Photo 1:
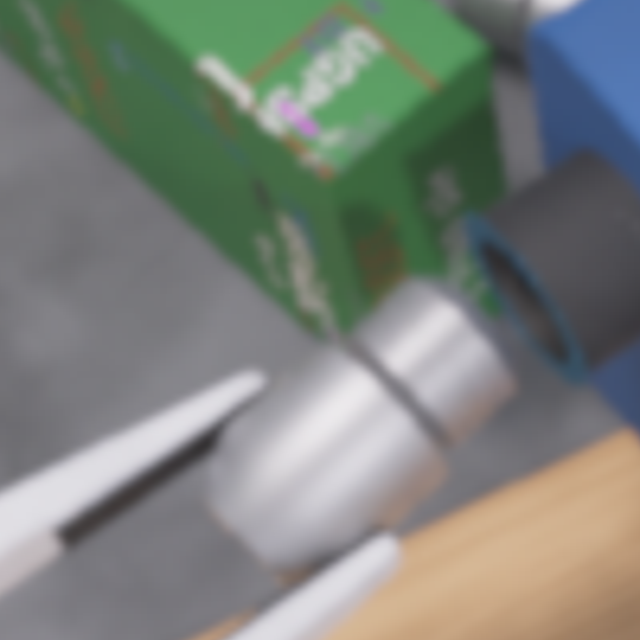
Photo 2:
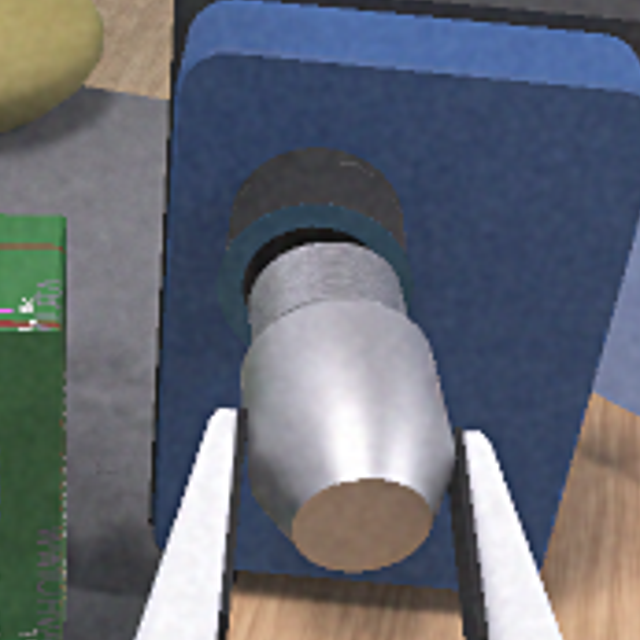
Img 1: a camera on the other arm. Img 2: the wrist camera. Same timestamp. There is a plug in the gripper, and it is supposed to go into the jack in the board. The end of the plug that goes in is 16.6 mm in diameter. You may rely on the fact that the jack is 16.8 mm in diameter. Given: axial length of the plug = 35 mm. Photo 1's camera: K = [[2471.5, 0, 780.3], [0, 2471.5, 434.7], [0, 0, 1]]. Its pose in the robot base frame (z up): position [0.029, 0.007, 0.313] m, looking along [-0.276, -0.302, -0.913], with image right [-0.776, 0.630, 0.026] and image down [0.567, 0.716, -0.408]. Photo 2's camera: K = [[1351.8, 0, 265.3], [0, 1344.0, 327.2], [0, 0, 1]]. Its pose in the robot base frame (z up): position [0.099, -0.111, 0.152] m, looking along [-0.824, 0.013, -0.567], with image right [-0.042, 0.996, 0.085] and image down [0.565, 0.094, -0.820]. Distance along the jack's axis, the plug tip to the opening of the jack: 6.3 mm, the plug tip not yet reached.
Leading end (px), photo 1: (478, 319)
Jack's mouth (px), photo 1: (524, 302)
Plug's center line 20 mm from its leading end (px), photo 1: (343, 446)
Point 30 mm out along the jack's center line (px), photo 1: (300, 456)
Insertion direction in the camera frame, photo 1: [0.78, -0.57, 0.28]
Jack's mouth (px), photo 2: (314, 289)
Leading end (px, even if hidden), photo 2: (323, 288)
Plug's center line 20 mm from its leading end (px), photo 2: (343, 414)
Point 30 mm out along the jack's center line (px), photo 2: (311, 455)
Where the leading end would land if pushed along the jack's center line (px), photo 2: (323, 258)
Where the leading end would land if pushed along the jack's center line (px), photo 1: (525, 287)
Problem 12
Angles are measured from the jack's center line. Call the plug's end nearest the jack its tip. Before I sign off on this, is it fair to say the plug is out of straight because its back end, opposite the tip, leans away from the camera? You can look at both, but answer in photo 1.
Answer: Yes
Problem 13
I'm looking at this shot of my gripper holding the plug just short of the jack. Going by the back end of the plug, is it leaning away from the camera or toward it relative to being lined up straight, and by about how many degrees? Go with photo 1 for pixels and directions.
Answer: Away from the camera, 2°
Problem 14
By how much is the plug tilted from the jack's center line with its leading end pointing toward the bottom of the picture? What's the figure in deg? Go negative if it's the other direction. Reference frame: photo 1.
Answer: -9
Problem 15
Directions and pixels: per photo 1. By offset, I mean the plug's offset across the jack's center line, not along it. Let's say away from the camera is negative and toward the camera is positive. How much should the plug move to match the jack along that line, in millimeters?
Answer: -4.1 mm
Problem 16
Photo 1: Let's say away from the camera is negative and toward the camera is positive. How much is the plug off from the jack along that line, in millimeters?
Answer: +4.1 mm
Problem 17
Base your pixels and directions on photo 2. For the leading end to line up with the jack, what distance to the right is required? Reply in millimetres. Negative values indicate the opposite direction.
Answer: -0.9
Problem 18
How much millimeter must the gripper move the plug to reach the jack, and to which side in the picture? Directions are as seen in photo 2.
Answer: 0.9 mm to the left
